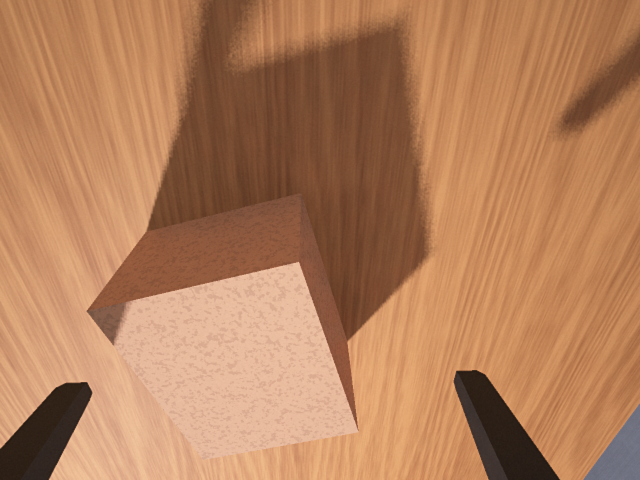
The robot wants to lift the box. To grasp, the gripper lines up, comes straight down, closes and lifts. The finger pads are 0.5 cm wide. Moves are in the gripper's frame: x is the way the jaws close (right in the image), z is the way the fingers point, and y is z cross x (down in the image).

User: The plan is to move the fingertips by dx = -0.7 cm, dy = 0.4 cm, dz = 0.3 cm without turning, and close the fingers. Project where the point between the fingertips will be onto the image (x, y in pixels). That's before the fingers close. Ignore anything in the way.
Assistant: (249, 383)

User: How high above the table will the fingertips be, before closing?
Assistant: 3.9 cm

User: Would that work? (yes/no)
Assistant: no
